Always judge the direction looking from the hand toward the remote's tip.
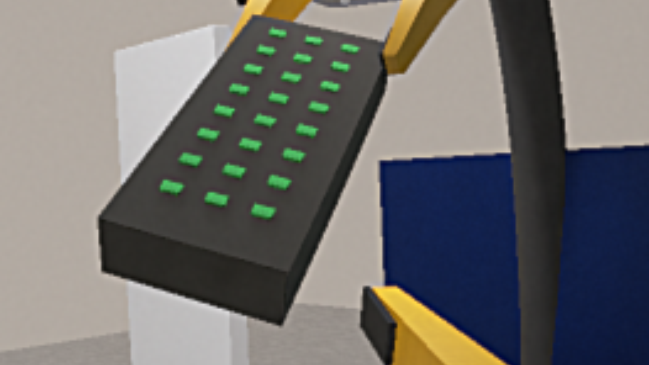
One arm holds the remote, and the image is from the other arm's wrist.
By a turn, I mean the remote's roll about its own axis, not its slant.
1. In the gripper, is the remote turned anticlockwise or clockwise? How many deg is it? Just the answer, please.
anticlockwise, 20°
